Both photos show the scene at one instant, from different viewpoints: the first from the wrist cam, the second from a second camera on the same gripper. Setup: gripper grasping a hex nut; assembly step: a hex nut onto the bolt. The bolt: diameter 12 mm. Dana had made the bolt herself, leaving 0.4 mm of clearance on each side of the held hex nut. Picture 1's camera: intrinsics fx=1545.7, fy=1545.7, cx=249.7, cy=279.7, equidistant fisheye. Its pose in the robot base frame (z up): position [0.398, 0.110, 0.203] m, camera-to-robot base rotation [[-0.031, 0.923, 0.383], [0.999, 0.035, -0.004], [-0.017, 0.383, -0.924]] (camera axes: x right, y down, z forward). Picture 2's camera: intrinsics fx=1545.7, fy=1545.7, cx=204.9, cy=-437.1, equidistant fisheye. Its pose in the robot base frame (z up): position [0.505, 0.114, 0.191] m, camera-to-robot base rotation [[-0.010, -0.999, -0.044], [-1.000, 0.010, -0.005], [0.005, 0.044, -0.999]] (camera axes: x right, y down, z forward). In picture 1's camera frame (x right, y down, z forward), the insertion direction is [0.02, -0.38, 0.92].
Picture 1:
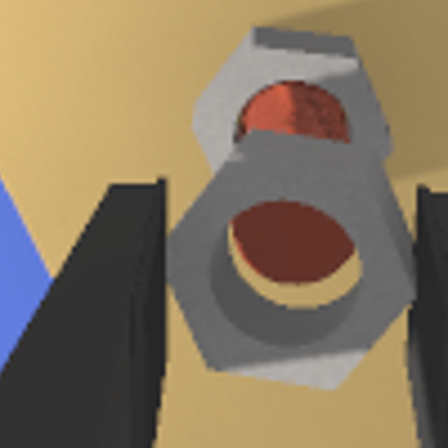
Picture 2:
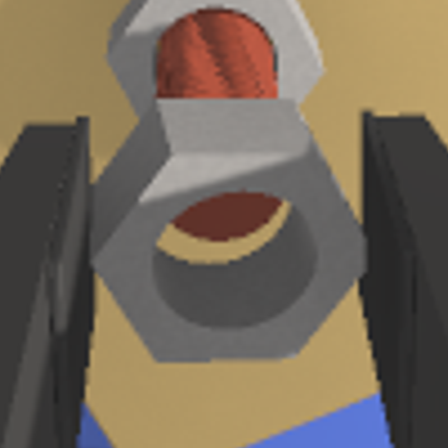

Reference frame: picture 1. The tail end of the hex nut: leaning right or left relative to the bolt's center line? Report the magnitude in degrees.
Left, 8 degrees
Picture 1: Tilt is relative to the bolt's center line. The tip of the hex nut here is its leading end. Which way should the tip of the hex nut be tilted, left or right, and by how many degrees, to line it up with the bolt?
Left, 8 degrees
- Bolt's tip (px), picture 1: (295, 228)
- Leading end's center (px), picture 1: (299, 239)
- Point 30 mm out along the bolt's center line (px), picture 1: (299, 372)
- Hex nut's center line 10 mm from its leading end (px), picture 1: (284, 273)
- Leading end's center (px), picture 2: (215, 198)
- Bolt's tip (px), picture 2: (218, 184)
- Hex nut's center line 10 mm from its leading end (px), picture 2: (235, 261)
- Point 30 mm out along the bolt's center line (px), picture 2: (224, 371)
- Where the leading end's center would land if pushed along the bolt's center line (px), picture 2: (214, 184)
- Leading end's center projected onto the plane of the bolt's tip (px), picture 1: (299, 228)
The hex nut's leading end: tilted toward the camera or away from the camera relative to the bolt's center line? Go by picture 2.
Toward
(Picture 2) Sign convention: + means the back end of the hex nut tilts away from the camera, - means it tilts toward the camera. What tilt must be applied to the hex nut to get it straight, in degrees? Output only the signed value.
-4
